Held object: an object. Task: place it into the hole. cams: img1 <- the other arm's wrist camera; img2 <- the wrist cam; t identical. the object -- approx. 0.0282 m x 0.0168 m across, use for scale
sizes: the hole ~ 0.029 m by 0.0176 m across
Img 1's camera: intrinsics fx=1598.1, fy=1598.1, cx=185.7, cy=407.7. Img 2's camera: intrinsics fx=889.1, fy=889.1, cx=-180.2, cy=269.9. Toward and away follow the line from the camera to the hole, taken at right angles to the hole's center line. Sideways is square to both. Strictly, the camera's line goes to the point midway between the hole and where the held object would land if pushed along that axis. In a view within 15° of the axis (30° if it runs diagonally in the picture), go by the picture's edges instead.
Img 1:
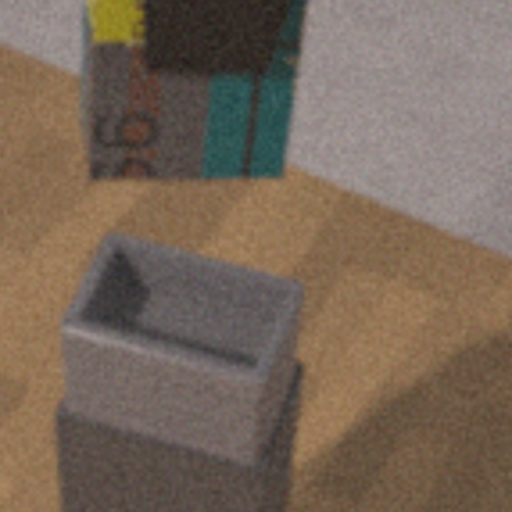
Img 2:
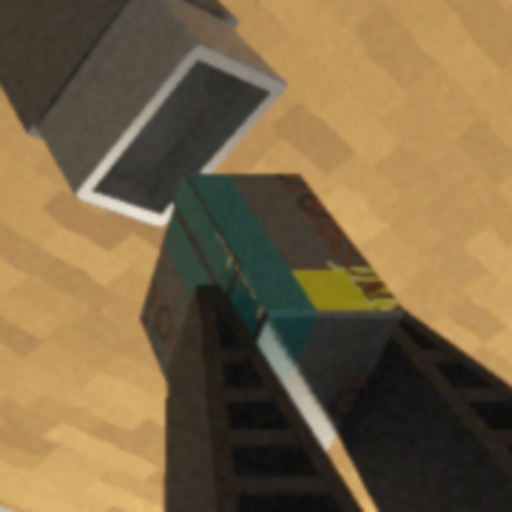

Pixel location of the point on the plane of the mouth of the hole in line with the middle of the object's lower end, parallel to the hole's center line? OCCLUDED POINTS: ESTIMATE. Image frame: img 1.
(176, 273)

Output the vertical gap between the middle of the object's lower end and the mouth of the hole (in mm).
26.8 mm

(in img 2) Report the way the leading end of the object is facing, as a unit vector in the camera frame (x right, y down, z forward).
[0.00, -0.63, 0.78]

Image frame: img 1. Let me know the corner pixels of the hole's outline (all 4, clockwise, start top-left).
(117, 242), (287, 288), (254, 368), (77, 319)

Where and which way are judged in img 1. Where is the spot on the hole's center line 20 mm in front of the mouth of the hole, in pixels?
(186, 213)

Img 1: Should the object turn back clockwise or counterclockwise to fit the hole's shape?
clockwise

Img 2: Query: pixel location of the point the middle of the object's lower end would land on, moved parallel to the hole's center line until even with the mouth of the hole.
(142, 147)

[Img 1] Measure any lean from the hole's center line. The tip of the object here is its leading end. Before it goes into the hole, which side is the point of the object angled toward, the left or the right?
It's angled toward the left.

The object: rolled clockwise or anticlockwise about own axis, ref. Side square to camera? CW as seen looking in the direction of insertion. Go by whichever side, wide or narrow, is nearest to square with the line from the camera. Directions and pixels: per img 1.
Anticlockwise

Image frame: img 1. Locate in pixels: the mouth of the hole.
(183, 303)

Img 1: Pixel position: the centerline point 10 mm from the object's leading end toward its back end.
(184, 90)

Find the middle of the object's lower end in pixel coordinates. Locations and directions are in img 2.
(212, 248)

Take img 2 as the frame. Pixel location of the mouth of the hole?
(178, 143)

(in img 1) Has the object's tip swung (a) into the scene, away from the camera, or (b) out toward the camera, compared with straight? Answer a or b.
b

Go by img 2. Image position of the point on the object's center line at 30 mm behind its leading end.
(292, 389)

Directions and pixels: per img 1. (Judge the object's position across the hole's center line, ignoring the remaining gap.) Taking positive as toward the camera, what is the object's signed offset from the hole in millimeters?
-6.4 mm

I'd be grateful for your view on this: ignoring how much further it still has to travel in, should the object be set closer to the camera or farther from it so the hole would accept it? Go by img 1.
closer

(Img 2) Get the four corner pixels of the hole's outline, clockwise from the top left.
(197, 58), (271, 92), (161, 215), (90, 191)

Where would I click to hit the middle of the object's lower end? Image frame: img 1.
(179, 149)
